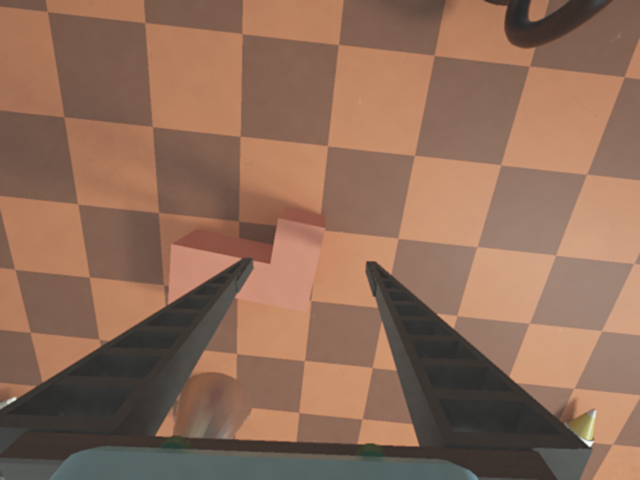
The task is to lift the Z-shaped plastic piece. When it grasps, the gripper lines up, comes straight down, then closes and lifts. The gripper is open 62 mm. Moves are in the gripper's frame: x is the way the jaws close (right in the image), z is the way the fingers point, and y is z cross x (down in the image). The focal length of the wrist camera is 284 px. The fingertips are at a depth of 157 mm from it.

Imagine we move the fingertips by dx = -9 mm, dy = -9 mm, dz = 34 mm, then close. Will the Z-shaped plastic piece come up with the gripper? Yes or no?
Yes
